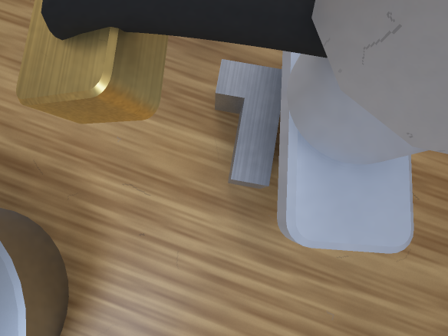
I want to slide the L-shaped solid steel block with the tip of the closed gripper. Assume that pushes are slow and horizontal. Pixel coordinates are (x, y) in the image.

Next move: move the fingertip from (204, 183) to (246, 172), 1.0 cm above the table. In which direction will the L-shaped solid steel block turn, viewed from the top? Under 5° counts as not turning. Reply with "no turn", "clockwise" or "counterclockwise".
counterclockwise
